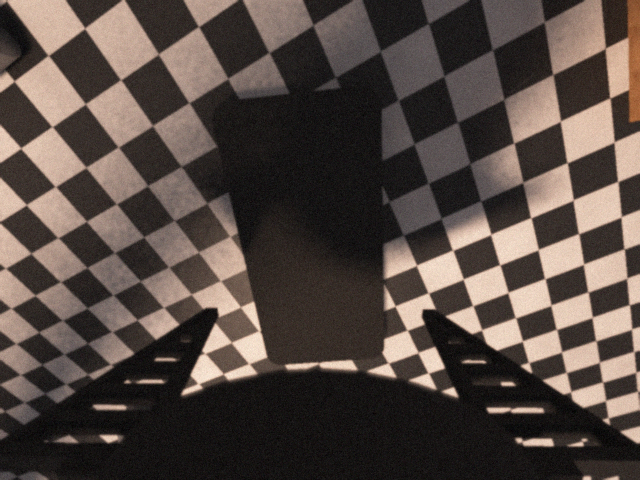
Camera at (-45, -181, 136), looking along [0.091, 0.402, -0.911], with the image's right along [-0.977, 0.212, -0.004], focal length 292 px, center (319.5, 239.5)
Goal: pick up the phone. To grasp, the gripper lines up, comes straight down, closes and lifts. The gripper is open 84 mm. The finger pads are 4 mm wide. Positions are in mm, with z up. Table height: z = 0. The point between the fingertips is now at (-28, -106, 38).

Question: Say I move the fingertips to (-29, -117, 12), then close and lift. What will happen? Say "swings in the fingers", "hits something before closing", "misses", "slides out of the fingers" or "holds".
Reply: misses

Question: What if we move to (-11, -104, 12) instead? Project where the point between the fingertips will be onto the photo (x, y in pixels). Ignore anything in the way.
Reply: (288, 287)

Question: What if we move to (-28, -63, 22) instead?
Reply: (337, 357)

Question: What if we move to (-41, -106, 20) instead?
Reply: (347, 281)

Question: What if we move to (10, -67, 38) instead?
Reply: (258, 390)

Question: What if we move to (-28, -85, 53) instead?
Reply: (331, 377)
